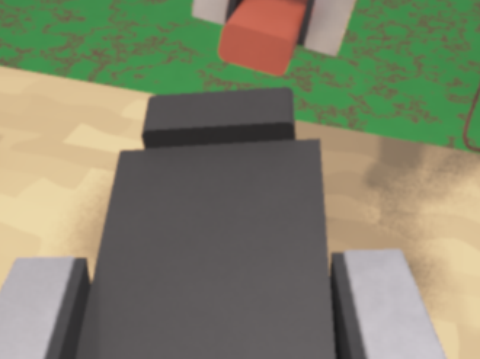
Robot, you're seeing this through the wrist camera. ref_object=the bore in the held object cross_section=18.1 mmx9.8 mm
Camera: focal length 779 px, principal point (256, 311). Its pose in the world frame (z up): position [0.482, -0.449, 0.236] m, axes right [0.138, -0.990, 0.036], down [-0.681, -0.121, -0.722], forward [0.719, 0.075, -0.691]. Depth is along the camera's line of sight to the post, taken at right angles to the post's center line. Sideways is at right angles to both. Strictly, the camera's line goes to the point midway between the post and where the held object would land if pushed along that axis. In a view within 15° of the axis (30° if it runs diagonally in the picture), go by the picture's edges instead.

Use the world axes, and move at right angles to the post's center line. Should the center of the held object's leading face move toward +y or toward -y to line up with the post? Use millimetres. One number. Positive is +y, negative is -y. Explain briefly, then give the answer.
Move to the right ≈ -3.0 mm, along [-0.09, -0.91, -0.41]
Move further from the camera ≈ 0.7 mm, along [-0.11, 0.42, -0.90]
y: -3.0 × -0.91 + 0.7 × 0.42 = 3.0 mm
=> 3.0
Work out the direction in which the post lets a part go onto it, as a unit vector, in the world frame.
[0.99, -0.04, -0.14]
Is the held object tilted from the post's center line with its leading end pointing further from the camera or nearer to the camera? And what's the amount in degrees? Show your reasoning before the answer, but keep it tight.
Leading end at (225, 132)
50 mm back along its center line: (212, 326)
If it were straight, that would be at (155, 266)
The difference has a component of 34.6 px further from the camera
At about 5.36 px/mm, that's 34.6 / 5.36 = 6.5 mm
Its rear end leans asin(6.5 / 50) = 7° that way, so its leading end points nearer to the camera
=> nearer, 7°
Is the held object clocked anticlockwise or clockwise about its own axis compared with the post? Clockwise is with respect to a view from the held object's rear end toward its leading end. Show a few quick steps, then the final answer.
Across its leading end, its midline runs from (155, 137) to (295, 128)
Matched to the post, that would run from (154, 120) to (293, 144)
So it's rolled about 16° anticlockwise
=> anticlockwise
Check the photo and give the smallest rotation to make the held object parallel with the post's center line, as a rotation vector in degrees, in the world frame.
[-1, 13, -9]
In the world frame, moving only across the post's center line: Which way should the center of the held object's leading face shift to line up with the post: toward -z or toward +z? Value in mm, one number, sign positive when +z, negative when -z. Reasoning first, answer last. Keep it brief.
Move to the right ≈ -3.0 mm, along [-0.09, -0.91, -0.41]
Move further from the camera ≈ 0.7 mm, along [-0.11, 0.42, -0.90]
z: -3.0 × -0.41 + 0.7 × -0.9 = 0.6 mm
=> 0.6
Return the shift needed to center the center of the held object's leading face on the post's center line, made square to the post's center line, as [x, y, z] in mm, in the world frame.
[0.2, 3.0, 0.6]
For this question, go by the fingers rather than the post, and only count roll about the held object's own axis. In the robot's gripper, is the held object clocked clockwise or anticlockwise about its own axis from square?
anticlockwise
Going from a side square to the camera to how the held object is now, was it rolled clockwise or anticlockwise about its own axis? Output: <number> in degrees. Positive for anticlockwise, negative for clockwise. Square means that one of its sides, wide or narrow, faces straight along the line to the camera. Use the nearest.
10
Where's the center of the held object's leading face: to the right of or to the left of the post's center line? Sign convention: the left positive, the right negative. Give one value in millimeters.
-3.0
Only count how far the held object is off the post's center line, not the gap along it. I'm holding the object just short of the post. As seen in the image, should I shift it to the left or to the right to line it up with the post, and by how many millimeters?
To the left, 3.0 mm
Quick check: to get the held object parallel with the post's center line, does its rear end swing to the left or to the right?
left
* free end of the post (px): (254, 50)
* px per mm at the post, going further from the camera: 3.9
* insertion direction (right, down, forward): [0.17, -0.57, 0.81]
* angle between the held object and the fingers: 12°
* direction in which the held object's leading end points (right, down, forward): [0.01, -0.75, 0.66]
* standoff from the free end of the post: 51.2 mm
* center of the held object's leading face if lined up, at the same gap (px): (210, 128)
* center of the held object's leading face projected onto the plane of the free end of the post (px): (266, 53)
